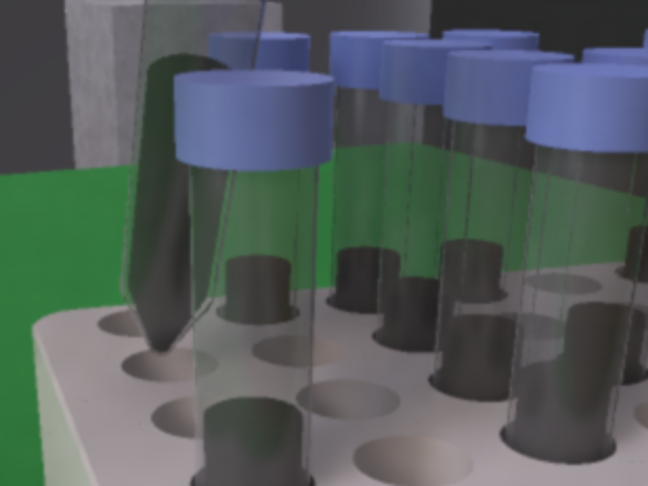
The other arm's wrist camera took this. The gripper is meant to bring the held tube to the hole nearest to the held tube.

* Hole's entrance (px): (170,364)
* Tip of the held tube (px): (160,348)
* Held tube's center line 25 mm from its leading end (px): (170,266)
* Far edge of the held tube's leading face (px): (160,340)
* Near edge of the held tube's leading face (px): (159,356)
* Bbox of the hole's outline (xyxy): [121, 347, 218, 382]
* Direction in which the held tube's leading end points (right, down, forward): [-0.17, 0.65, 0.74]
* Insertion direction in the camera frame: [-0.01, 0.92, 0.39]
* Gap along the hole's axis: 4.3 mm
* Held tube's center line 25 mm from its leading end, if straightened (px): (156,241)
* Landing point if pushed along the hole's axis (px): (160,365)
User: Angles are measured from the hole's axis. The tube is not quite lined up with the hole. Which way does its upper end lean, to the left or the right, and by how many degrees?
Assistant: To the right, 6.6°
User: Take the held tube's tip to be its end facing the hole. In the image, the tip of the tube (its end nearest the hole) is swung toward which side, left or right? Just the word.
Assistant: left
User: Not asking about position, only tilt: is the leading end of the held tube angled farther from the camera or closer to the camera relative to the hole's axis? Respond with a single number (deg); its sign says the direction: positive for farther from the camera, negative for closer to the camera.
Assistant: 26.1
